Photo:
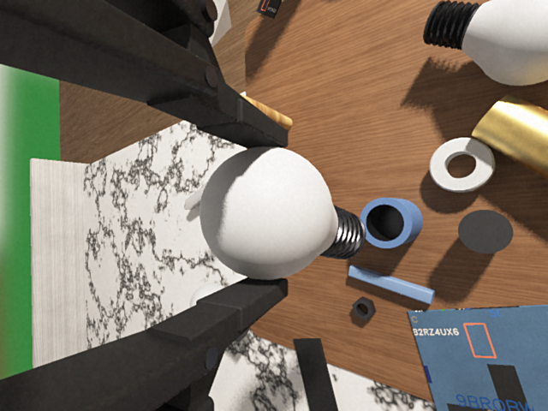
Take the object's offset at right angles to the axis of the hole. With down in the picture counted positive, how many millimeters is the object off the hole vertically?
4.2 mm

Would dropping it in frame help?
No

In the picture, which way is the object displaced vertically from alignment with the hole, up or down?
Down

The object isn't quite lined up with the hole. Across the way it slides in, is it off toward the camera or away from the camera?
toward

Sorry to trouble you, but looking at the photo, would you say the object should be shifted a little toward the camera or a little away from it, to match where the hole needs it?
away

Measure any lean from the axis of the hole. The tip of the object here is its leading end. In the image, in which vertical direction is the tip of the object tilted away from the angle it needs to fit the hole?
Down

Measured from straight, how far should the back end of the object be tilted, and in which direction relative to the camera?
5°, toward the camera

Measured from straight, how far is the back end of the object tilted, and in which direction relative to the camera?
5°, away from the camera
